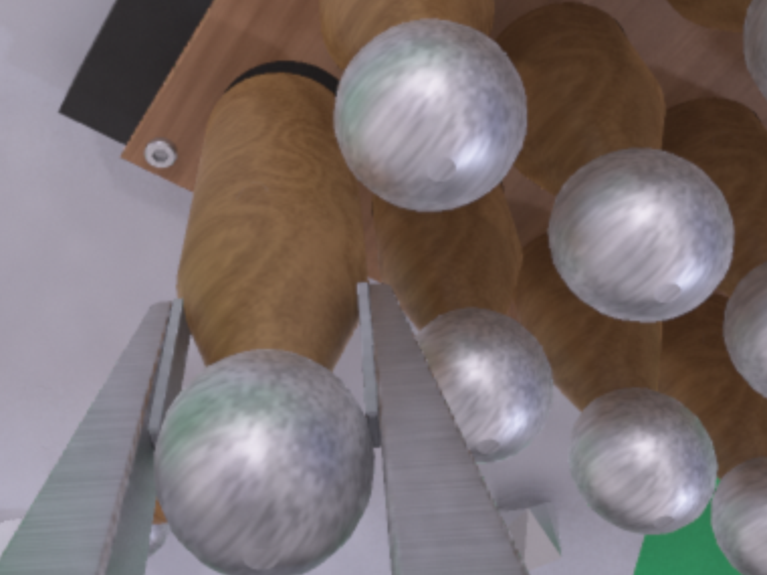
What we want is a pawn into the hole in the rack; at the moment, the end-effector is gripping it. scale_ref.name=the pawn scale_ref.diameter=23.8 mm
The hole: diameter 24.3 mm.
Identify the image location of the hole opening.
(287, 123)
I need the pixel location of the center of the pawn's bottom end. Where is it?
(279, 138)
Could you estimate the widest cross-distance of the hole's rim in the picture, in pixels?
142 px
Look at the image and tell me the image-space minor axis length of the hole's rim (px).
120 px
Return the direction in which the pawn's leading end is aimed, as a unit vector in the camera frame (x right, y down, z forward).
[-0.01, -0.52, 0.85]
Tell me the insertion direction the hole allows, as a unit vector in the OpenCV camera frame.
[-0.01, -0.57, 0.82]
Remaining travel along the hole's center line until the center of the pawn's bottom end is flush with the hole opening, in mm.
7.7 mm
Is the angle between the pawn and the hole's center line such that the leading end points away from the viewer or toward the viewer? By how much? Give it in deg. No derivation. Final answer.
Away, 4°
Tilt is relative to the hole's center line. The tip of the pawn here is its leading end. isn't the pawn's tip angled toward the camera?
no
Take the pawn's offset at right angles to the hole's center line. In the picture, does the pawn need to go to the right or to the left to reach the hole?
It needs to go to the right.
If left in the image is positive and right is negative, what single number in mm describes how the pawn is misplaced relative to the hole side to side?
+1.1 mm
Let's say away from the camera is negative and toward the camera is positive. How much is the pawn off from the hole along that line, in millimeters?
+1.9 mm
